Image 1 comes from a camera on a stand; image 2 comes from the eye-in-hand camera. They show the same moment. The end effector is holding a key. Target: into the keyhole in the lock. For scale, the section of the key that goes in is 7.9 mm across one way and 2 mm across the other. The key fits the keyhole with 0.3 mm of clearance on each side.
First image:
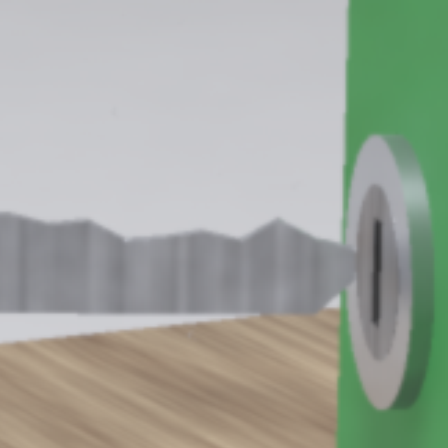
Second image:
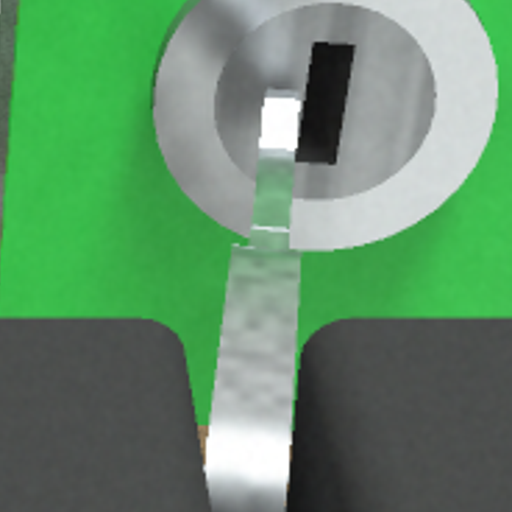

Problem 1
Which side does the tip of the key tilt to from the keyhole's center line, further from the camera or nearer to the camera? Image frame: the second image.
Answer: Further
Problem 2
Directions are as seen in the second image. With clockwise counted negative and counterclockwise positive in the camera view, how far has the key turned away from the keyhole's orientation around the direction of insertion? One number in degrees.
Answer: +4°
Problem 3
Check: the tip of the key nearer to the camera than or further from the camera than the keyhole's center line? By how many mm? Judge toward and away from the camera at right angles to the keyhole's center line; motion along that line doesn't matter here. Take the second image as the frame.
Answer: Nearer, 1 mm
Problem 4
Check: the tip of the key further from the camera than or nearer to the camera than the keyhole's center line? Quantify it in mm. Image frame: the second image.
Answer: Nearer, 1 mm
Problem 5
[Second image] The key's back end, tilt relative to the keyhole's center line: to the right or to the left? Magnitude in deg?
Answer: Left, 8°
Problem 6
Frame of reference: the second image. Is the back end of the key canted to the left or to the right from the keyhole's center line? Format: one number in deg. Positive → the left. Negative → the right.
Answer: 8
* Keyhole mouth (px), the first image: (377,272)
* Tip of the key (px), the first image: (354,263)
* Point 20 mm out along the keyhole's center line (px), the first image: (123,280)
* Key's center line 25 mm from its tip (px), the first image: (34,262)
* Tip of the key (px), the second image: (281,106)
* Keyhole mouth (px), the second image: (324,104)
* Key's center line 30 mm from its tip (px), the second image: (256,390)
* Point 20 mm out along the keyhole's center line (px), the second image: (374,277)
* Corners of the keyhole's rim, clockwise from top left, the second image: (312,41), (355,44), (335,164), (294,161)
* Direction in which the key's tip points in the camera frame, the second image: [0.19, -0.42, 0.89]
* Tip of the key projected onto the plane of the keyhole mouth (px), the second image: (279,98)
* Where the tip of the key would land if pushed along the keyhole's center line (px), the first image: (368,262)
